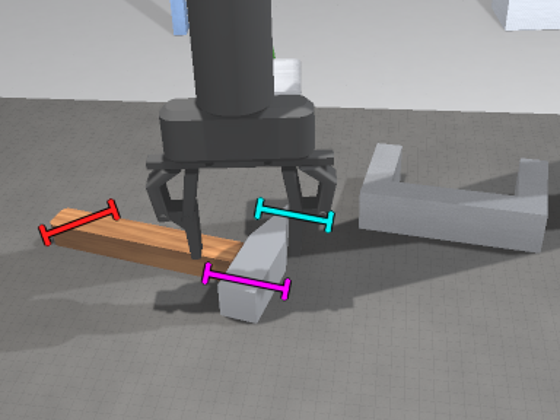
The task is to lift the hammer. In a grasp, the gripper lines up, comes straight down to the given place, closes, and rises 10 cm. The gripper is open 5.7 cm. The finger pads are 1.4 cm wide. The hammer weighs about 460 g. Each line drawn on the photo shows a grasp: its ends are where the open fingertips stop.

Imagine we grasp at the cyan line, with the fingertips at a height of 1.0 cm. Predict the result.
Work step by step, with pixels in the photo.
Open fingertips: (258, 208) and (329, 221)
Way in: clear.
Between the pads: nothing. They close 0.4 cm to the side of it.
Answer: The fingers miss it, and close on air.
